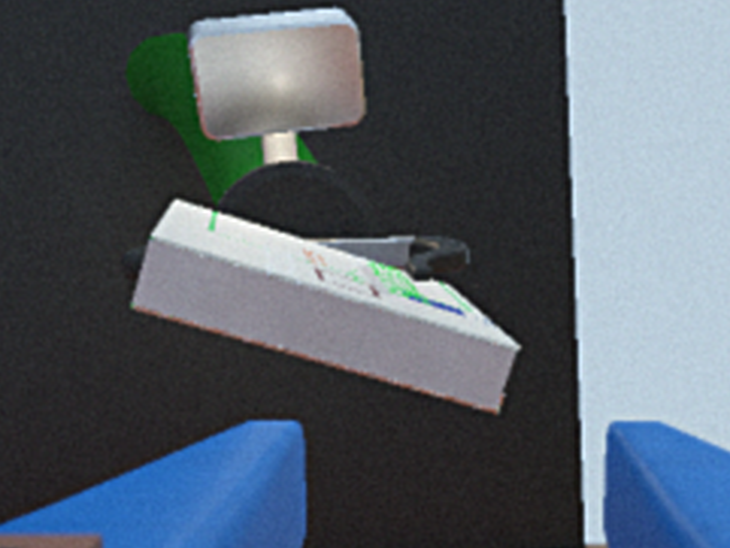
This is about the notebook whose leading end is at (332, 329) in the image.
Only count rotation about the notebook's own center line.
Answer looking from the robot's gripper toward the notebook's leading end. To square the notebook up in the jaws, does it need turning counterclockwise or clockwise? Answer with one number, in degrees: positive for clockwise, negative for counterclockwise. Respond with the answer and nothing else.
+19
